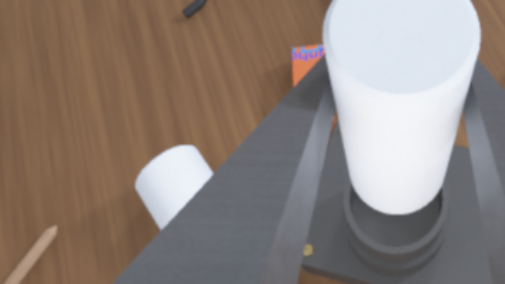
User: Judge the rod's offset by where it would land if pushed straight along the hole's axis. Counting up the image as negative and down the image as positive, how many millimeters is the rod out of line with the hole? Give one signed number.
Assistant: +1.5 mm
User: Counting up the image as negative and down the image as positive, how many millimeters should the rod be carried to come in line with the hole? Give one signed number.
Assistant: -1.5 mm
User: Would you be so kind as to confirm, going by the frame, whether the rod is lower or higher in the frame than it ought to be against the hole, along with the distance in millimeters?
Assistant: Lower, 1.5 mm
